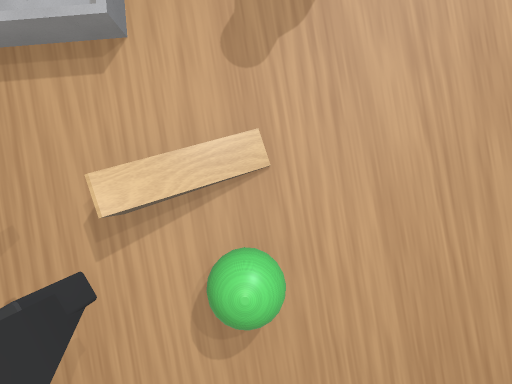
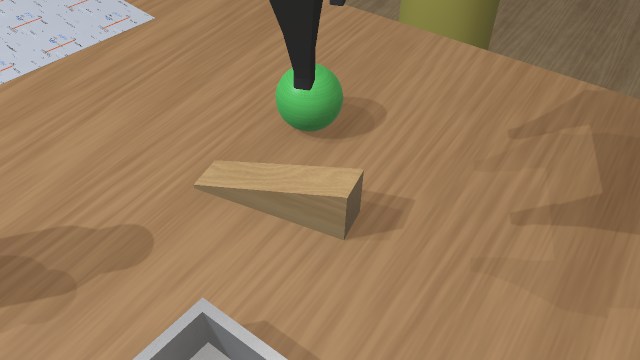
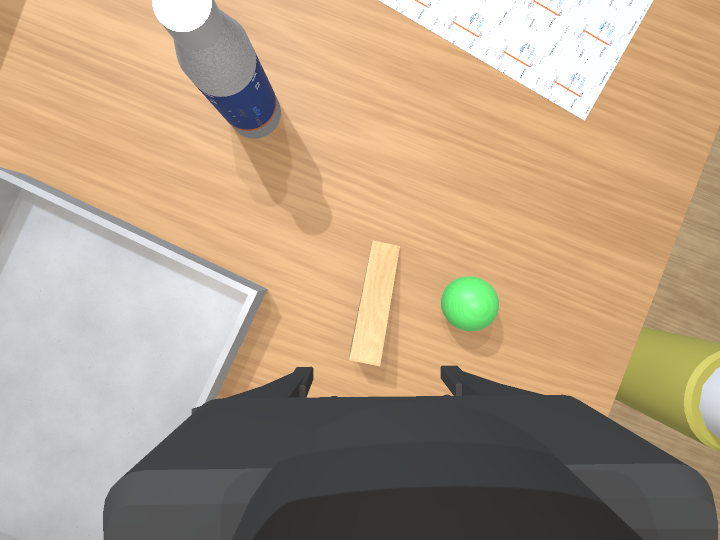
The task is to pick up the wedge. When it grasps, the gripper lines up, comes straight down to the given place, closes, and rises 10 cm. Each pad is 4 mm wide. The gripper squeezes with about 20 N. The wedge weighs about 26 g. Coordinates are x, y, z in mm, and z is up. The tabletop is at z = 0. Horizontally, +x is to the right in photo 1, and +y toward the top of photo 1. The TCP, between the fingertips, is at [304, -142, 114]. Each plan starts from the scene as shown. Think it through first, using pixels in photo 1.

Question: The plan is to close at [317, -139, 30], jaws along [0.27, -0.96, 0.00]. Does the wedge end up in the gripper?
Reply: Open fingertips: [140, 120] and [172, 235]
Their height above the table: 30 mm
Way in: clear.
Between the pads: nothing. They close 7 mm short of it.
Answer: No.

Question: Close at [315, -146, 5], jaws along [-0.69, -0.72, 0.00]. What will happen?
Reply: Open fingertips: [129, 229] and [201, 154]
Their height above the table: 5 mm
Way in: a finger hits the wedge at [195, 148].
Answer: A finger hits the wedge on the way in.

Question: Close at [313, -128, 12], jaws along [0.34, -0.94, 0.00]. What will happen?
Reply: Open fingertips: [140, 111] and [177, 212]
Their height above the table: 12 mm
Way in: clear.
The fingers overlap it by 11 mm from their tips.
Width at the pads: 23 mm
Once gripped, the pads press on it head-on.
Weight: about 26 g
Center of mass: [166, 177], 1 mm horizontally from the middle of where it's gripped
The pads can hold that.
Answer: It's held firmly, and lifts cleanly.

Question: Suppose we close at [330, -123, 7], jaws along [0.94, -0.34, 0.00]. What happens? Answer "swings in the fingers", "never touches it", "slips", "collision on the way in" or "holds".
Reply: Open fingertips: [139, 137] and [238, 172]
Their height above the table: 7 mm
Way in: a finger hits the wedge at [238, 175].
Answer: collision on the way in

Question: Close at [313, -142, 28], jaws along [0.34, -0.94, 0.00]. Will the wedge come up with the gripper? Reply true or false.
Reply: Open fingertips: [128, 128] and [169, 239]
Their height above the table: 28 mm
Way in: clear.
Between the pads: nothing. They close 3 mm short of it.
Answer: false
